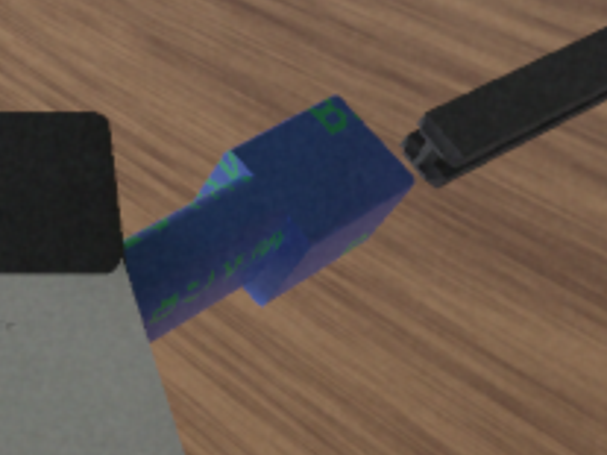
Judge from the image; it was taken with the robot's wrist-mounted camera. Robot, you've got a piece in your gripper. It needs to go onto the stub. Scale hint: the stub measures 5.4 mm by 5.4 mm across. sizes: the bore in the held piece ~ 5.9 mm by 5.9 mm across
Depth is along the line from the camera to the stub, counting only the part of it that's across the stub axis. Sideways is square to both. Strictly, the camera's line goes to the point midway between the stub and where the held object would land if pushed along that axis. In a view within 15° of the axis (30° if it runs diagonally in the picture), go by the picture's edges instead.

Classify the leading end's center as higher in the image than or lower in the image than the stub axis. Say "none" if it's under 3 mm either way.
none

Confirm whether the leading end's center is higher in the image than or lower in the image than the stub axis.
Higher

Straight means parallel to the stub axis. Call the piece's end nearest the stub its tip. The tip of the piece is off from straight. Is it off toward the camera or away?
away

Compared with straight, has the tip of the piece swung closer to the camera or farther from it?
farther

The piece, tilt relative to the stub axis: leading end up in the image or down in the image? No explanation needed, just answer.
Up

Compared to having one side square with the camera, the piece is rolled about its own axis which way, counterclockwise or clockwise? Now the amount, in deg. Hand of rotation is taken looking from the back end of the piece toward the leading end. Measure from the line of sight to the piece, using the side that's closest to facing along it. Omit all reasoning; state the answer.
Counterclockwise, 15.1°

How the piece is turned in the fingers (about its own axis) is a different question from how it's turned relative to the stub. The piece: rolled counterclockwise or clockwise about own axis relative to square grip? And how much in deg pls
Clockwise, 28.3°

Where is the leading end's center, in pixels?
(351, 167)

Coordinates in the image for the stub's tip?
(422, 155)

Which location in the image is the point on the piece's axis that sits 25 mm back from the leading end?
(151, 283)

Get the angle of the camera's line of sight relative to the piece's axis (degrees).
46.5°

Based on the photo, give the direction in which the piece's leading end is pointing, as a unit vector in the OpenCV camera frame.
[0.77, -0.31, 0.56]

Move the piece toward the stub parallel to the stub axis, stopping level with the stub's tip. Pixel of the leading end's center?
(417, 135)

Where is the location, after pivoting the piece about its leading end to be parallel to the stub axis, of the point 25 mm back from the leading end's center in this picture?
(134, 272)
